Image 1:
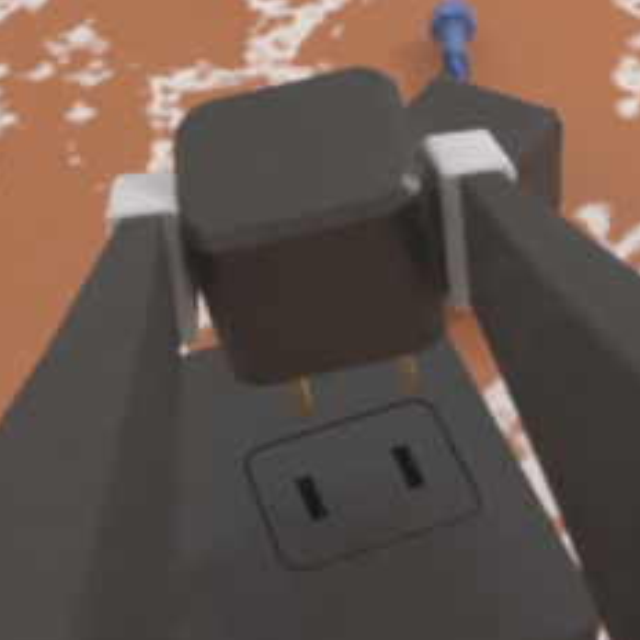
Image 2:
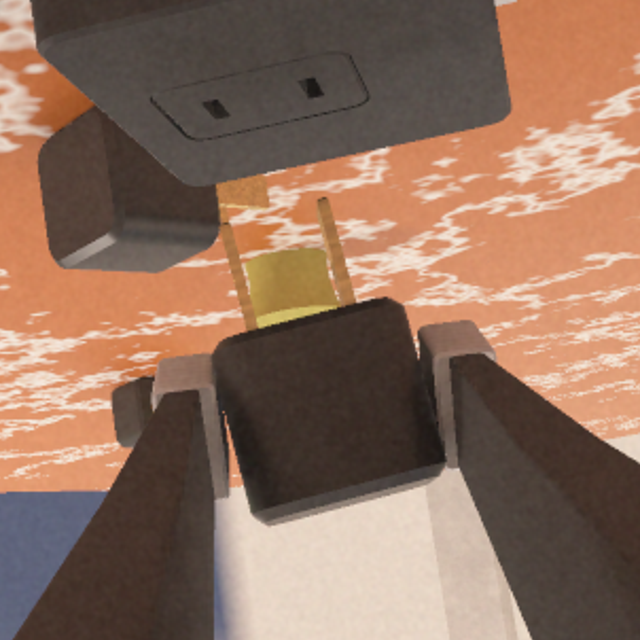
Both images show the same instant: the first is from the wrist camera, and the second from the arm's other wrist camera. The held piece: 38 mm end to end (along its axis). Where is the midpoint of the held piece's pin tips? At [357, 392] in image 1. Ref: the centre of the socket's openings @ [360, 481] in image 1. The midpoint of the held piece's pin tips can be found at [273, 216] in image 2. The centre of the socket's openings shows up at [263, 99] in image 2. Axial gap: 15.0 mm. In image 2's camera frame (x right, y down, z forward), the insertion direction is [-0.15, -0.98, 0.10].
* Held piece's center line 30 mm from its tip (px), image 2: [333, 441]
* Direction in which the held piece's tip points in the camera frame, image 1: [0.21, 0.70, 0.68]
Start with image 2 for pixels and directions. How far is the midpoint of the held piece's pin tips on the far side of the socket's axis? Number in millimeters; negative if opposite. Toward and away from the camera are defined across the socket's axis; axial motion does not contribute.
1.3
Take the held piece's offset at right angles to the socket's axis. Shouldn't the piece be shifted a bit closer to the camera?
Yes
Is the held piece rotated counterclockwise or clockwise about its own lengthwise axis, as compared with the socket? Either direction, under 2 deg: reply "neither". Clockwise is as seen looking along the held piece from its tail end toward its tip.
Clockwise
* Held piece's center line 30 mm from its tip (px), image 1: [304, 204]
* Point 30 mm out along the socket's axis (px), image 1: [339, 311]
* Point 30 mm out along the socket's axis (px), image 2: [298, 326]
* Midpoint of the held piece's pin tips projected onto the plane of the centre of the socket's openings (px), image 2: [256, 103]
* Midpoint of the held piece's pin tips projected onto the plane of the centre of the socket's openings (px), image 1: [366, 472]
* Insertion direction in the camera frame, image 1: [0.10, 0.71, 0.69]
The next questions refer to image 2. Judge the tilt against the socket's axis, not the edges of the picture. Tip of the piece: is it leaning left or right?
Left.
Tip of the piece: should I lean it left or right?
Right.
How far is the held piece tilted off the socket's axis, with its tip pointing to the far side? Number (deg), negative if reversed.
-0.8
